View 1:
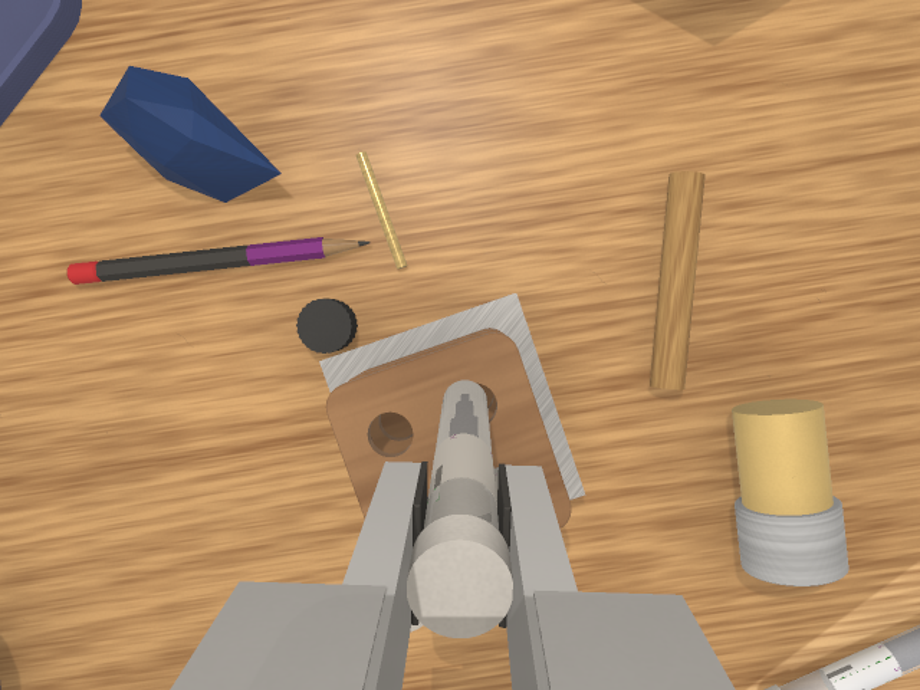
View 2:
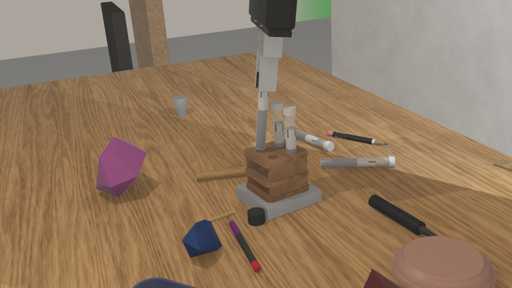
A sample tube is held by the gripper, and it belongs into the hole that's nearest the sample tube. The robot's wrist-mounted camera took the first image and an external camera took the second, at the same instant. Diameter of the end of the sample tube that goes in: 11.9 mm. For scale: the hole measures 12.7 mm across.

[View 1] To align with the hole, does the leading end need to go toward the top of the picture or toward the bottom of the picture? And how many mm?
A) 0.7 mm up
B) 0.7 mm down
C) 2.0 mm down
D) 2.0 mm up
C
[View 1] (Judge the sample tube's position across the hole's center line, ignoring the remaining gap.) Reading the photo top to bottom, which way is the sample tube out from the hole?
Toward the top
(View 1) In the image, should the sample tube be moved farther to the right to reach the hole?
Yes
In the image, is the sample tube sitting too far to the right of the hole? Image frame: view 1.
No
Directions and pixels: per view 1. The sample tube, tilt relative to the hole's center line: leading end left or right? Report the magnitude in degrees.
0 deg
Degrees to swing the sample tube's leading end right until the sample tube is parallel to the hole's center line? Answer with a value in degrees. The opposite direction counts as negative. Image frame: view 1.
0
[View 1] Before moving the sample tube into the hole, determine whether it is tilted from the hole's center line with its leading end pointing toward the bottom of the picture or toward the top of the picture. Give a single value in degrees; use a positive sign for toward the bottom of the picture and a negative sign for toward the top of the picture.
-7
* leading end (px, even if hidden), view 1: x=465, y=400
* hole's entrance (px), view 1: x=474, y=405
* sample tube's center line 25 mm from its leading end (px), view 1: x=464, y=428
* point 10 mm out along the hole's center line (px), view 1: x=474, y=411
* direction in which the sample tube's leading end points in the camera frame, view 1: [0.01, -0.18, 0.98]
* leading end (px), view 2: x=260, y=148
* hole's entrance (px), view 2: x=261, y=150
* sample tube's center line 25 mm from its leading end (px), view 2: x=261, y=127
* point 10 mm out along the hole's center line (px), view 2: x=261, y=142
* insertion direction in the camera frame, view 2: [0.07, 0.93, 0.37]
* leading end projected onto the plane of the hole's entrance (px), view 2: x=260, y=151
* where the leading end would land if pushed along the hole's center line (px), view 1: x=465, y=398
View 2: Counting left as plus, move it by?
-1.5 mm
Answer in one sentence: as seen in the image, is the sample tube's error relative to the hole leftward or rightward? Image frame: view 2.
Its error is leftward.
